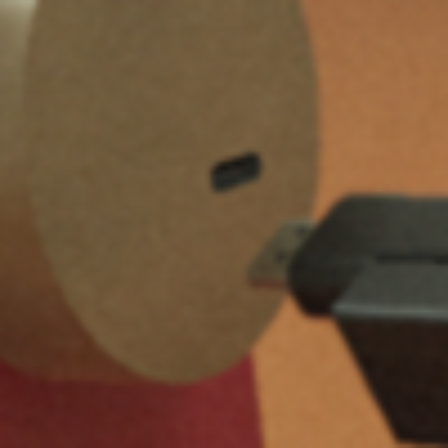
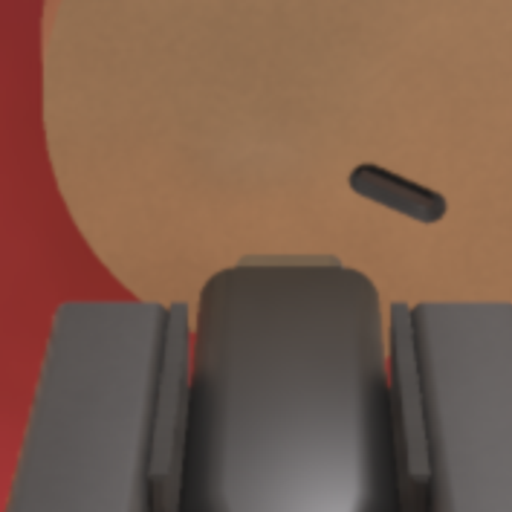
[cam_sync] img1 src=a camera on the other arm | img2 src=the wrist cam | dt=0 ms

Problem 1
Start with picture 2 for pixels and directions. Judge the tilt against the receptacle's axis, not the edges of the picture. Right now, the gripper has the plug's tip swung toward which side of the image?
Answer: Right
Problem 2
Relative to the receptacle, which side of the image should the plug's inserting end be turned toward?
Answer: Left
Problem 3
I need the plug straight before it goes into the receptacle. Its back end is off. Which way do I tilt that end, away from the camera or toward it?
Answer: Away from the camera.
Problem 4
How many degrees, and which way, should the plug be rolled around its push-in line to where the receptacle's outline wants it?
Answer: 27.7° clockwise.
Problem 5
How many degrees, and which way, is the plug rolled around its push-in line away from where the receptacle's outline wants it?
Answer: 27.7° counterclockwise.
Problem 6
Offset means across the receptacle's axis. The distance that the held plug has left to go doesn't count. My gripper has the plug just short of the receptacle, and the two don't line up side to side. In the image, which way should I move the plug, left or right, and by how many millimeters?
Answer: Right, 9.9 mm
